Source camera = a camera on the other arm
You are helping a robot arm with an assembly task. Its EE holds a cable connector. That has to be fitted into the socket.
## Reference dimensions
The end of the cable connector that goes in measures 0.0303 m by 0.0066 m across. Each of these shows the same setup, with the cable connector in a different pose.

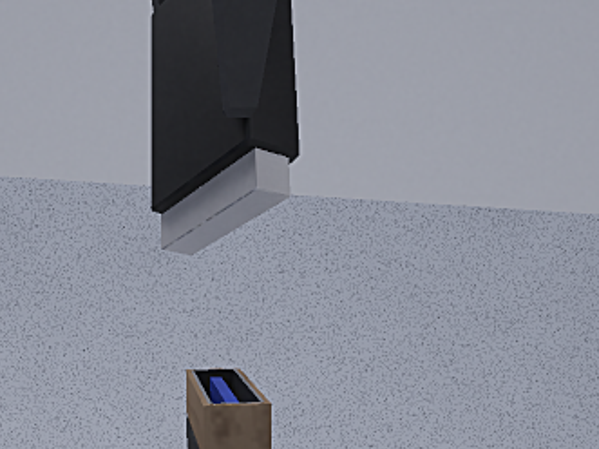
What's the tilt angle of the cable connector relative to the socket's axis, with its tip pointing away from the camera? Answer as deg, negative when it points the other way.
-22

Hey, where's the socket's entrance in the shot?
[223, 384]

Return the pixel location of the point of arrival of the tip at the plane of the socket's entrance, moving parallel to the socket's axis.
[222, 378]

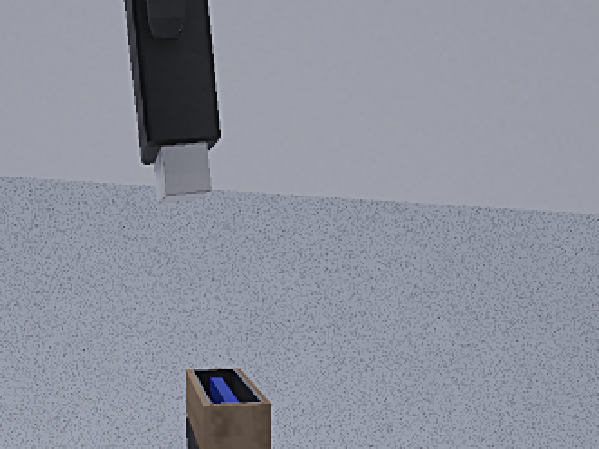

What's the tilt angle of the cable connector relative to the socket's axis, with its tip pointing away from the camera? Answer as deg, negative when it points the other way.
1

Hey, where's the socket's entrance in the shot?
[223, 384]

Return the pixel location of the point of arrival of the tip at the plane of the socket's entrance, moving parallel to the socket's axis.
[184, 385]

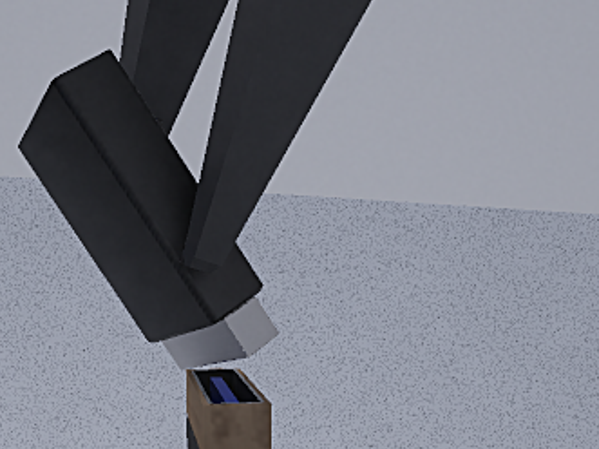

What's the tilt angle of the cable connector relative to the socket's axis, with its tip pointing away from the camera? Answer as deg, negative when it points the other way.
3

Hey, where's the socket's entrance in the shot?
[223, 384]

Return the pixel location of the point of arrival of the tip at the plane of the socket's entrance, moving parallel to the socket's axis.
[226, 382]

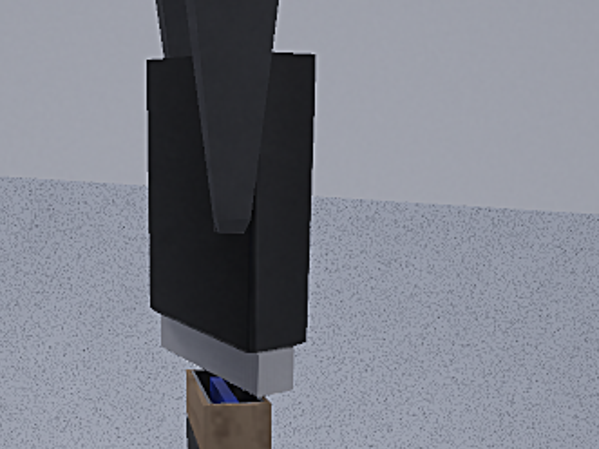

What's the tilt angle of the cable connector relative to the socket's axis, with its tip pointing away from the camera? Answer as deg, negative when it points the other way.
9

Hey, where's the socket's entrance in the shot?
[223, 384]

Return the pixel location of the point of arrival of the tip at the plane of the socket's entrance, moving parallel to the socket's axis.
[222, 384]

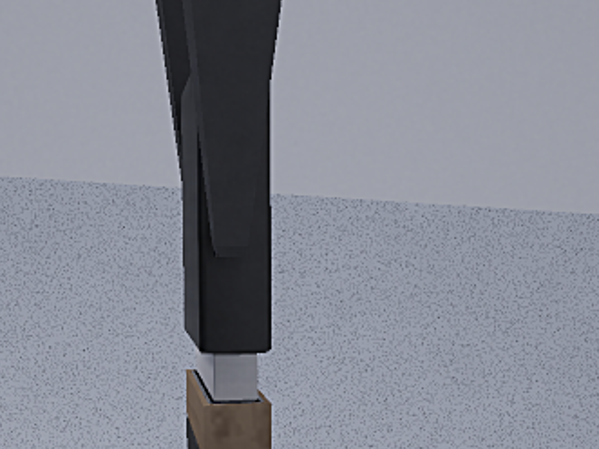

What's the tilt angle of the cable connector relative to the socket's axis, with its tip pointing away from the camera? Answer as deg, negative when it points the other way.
0

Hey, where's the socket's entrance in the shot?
[223, 384]

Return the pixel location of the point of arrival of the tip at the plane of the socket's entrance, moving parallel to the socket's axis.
[223, 384]

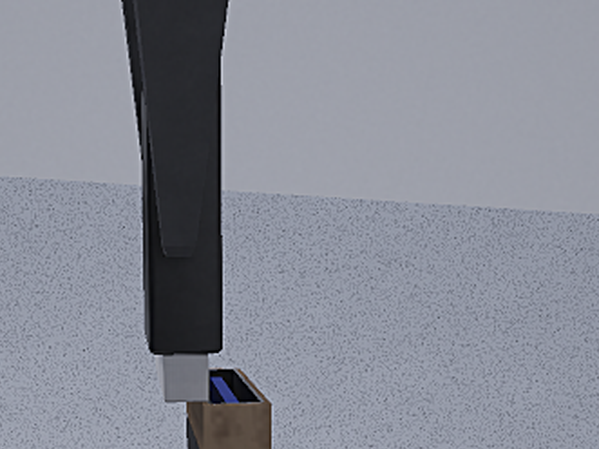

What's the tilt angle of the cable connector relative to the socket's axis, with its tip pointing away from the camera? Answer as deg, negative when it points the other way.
0

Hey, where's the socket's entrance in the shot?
[223, 384]

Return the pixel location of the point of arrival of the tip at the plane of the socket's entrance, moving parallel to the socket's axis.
[179, 385]

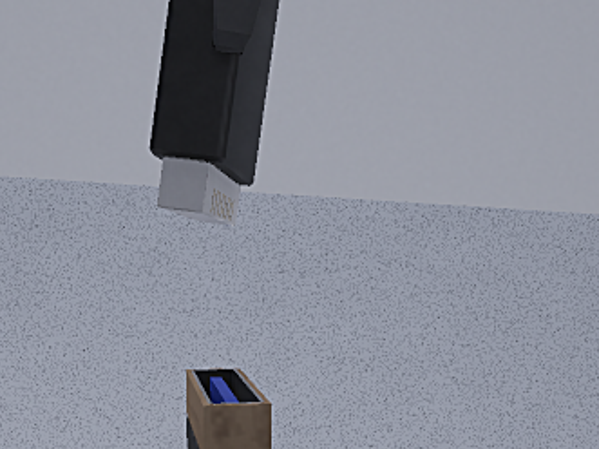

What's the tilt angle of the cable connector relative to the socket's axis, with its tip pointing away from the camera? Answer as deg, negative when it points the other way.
-1

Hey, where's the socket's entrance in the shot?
[223, 384]

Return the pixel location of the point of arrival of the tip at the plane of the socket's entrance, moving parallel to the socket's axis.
[202, 391]

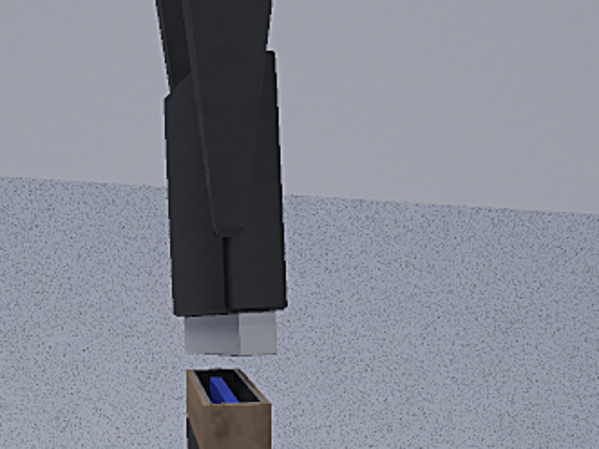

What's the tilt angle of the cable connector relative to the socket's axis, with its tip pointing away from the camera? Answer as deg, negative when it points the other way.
-6

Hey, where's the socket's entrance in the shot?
[223, 384]

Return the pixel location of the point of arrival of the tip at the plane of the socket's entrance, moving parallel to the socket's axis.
[227, 374]
